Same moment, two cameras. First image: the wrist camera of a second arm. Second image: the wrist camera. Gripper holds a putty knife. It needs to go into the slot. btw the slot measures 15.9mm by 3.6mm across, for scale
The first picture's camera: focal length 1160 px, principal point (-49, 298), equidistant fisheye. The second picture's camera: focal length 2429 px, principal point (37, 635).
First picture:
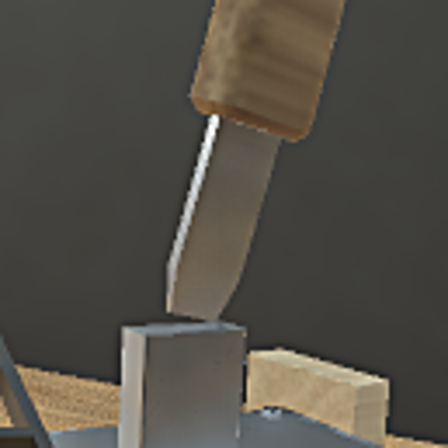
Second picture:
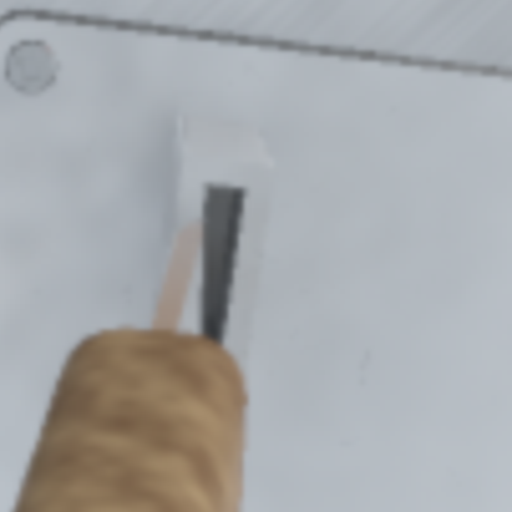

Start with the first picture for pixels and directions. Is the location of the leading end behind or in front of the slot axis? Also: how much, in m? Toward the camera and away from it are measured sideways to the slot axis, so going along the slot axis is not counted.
0.001 m in front
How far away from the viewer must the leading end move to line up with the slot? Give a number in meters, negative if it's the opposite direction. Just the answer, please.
0.001
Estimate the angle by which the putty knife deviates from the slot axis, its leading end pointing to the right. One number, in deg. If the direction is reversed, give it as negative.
-14
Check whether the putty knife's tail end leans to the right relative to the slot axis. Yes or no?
Yes
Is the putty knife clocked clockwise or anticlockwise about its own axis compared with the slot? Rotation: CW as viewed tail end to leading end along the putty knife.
Anticlockwise
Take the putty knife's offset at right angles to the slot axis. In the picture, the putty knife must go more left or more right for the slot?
More left
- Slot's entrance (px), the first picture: (185, 328)
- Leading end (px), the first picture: (191, 316)
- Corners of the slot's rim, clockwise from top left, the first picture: (140, 328), (217, 323), (228, 327), (151, 332)
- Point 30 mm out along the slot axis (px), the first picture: (192, 155)
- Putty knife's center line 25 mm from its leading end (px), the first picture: (232, 177)
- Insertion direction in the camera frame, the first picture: [-0.02, 0.99, 0.16]
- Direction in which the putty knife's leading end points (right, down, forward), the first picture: [-0.26, 0.95, 0.16]
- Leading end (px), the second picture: (196, 274)
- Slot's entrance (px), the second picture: (213, 272)
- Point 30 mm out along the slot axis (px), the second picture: (224, 337)
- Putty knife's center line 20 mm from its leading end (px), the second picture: (172, 367)
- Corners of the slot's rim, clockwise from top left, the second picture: (206, 183), (246, 188), (221, 359), (182, 354)
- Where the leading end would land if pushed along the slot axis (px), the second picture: (195, 270)
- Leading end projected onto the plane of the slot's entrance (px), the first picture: (190, 329)
